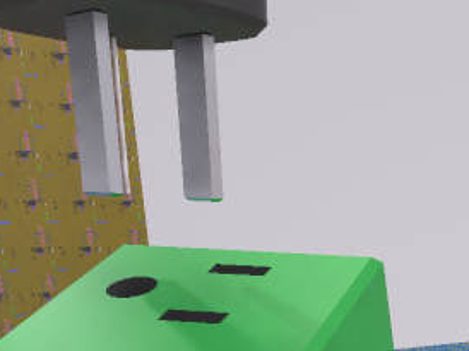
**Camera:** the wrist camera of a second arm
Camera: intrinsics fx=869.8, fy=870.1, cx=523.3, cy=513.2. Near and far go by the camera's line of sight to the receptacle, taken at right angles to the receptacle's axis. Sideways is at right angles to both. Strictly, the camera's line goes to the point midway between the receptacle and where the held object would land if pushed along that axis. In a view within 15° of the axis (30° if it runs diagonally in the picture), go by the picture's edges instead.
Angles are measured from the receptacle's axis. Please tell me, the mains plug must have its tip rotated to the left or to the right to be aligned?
To the right.
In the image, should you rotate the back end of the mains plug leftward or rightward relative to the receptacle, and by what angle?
Leftward, 12°
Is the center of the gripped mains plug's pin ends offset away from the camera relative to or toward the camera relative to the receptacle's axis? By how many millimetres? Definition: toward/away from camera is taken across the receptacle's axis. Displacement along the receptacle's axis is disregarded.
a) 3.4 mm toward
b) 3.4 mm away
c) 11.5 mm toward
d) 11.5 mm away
d
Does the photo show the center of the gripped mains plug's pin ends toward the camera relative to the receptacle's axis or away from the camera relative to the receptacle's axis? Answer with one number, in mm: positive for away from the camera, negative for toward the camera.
11.5
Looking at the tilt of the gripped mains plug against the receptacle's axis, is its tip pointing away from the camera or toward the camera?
toward
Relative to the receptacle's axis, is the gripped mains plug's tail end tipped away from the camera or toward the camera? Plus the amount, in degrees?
away, 18°
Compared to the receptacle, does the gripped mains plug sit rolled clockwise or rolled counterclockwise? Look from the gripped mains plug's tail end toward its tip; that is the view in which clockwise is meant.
clockwise
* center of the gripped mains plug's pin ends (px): x=133, y=197
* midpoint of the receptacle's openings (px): x=177, y=289
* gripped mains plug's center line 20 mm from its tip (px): x=117, y=13
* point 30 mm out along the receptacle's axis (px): x=94, y=2
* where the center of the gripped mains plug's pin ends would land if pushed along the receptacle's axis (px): x=151, y=257
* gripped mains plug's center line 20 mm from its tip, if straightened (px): x=77, y=12
